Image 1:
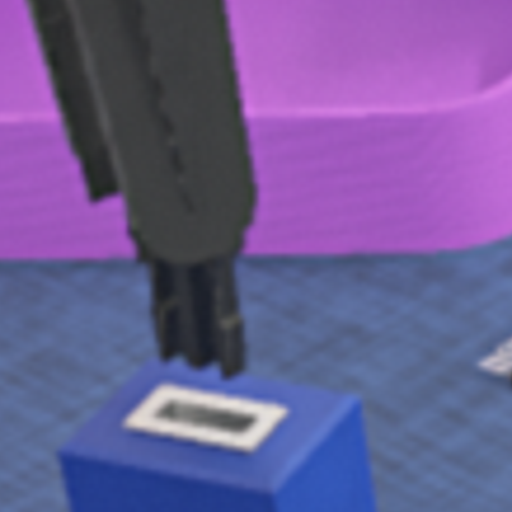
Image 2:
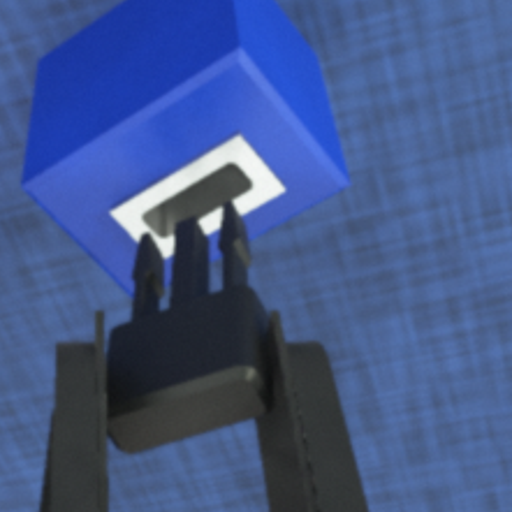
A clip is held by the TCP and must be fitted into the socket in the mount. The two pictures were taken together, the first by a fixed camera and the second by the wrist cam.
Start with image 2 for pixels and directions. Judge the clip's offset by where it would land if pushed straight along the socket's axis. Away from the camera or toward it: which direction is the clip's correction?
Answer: Away from the camera.
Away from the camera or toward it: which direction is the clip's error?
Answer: Toward the camera.
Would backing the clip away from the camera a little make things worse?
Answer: No
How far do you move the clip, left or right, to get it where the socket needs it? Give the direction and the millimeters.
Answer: 0.9 mm right
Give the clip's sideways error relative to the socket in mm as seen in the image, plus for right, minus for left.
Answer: -0.9 mm
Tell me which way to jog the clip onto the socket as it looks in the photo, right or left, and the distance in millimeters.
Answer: Right, 0.9 millimeters
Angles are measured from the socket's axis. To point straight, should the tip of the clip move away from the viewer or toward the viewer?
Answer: toward
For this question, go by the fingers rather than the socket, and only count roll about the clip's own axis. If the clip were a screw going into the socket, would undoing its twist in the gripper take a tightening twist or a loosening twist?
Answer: It would take a tightening twist of 28 degrees.
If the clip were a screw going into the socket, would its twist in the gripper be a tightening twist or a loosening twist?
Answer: It would be a loosening twist of 28 degrees.
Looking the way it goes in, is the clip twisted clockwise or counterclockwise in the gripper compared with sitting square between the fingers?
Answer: It's twisted counterclockwise in the gripper.
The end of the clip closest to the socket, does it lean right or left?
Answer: It leans right.
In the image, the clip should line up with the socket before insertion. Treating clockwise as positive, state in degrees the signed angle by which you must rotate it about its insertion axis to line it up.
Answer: -10°
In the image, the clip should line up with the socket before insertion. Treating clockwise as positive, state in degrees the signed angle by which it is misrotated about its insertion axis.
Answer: +10°
